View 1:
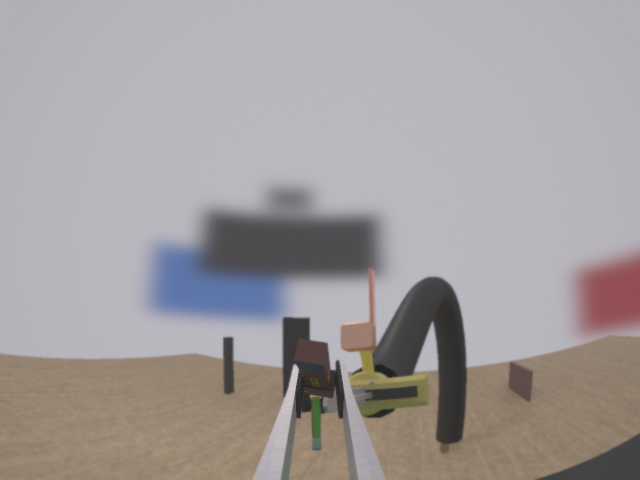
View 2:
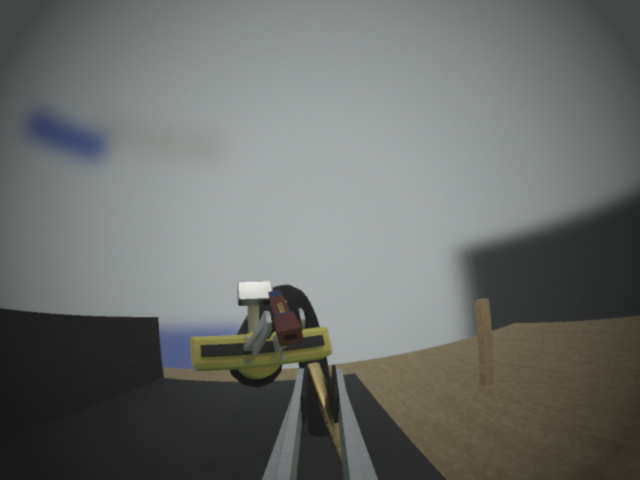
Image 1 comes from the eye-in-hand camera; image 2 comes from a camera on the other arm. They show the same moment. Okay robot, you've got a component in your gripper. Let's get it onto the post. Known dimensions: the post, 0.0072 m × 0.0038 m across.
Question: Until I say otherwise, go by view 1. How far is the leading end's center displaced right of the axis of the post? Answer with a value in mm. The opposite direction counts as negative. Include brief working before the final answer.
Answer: Leading end at [321, 387], post at [315, 395]
Gap along the axis ≈ 23.8 mm
Pushed straight on, it lands at [321, 407]
Its miss has a component of 5.7 px right
Scale that way ≈ 1.67 px/mm
Offset = 5.7 / 1.67 = 3.4 mm
=> 3.4

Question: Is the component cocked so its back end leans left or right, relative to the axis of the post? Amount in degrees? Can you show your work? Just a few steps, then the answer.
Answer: Leading end at [321, 387]
50 mm back along its center line: [313, 360]
If it were straight, that would be at [322, 319]
The difference has a component of 9.1 px left
At about 2.64 px/mm, that's 9.1 / 2.64 = 3.4 mm
Its back end leans asin(3.4 / 50) = 4° that way, so its leading end points right
=> left, 4°

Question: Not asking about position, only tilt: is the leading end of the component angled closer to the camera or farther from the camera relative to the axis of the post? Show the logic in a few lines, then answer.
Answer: If it were straight, the component would be seen about 33° from end-on
It's seen about 12° from end-on
Its back end leans 33 - 12 = 21° closer to the camera, so its leading end points farther from the camera
=> farther

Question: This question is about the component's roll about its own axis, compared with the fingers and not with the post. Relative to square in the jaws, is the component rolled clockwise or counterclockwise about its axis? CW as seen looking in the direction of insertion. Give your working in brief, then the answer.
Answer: Across its leading end, its midline runs from [308, 384] to [334, 389]
Square in the fingers, that would run from [308, 387] to [335, 386]
So it's rolled about 11° clockwise
=> clockwise

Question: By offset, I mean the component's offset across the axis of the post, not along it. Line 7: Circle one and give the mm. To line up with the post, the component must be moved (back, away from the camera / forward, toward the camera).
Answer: Back, away from the camera, 8.8 mm

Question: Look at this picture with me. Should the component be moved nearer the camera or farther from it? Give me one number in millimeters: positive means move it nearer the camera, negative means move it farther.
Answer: -8.8 mm

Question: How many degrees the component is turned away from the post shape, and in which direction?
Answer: 11° clockwise

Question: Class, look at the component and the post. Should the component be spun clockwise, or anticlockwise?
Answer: anticlockwise
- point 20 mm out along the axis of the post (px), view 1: [315, 378]
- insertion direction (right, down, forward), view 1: [0.00, 0.91, 0.42]
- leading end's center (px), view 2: [290, 337]
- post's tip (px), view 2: [311, 363]
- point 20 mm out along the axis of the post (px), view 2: [300, 332]
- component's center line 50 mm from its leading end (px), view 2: [276, 300]
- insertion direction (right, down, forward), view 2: [0.31, 0.56, -0.77]
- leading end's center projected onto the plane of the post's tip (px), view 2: [302, 373]
